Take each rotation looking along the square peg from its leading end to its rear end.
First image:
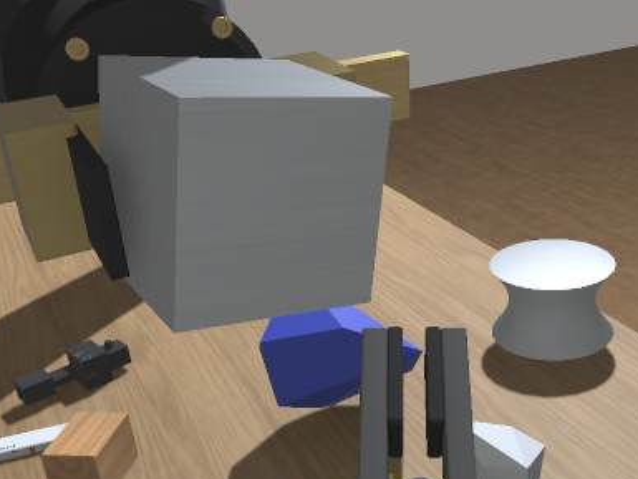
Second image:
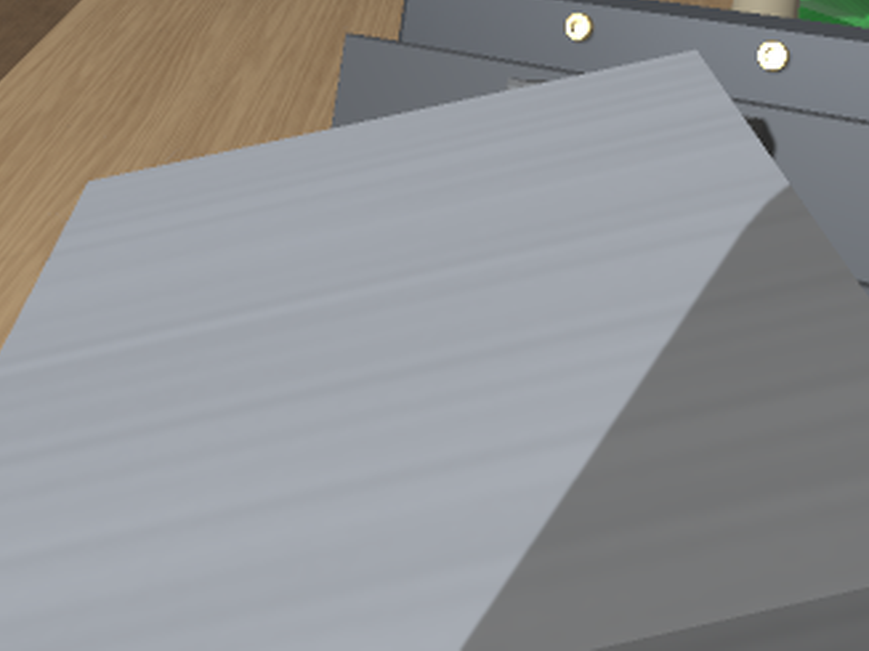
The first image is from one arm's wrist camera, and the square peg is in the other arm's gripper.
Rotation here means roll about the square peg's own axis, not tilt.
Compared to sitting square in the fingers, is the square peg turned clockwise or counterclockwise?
clockwise
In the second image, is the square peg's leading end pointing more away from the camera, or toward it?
away
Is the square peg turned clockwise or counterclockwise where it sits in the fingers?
clockwise
